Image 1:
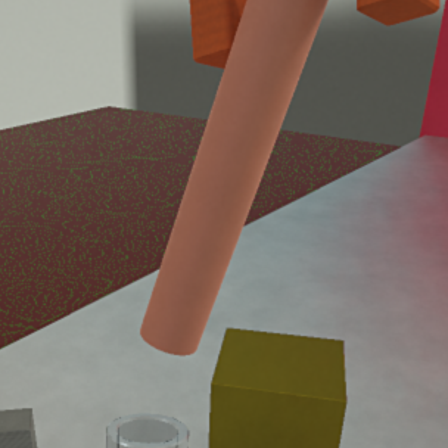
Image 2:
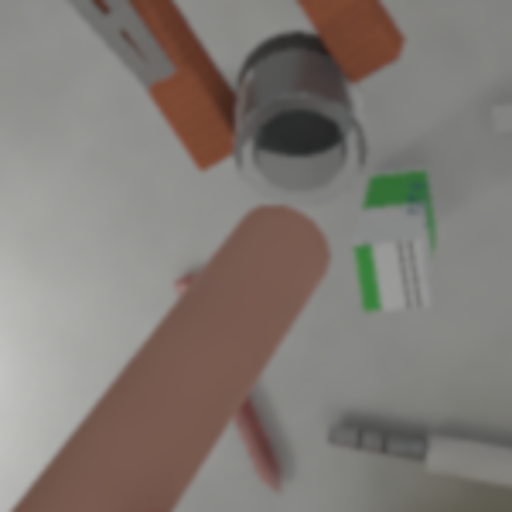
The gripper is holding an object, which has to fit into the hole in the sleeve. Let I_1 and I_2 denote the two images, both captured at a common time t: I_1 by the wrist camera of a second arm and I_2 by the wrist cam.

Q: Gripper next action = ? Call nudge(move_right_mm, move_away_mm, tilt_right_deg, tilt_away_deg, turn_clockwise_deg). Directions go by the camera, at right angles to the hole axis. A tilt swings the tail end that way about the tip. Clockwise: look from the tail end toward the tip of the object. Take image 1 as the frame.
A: nudge(-4.2, -1.5, -15, 12, 0)
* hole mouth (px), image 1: (147, 429)
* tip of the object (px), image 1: (168, 338)
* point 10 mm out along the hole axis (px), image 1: (148, 388)
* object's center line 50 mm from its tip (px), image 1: (244, 120)
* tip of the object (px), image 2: (282, 248)
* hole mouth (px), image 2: (299, 152)
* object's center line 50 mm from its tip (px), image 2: (130, 459)
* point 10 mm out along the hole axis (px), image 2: (300, 184)
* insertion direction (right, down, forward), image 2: [0.17, -0.44, 0.88]
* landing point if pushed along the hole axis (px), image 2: (281, 173)
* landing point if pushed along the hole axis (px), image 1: (165, 427)
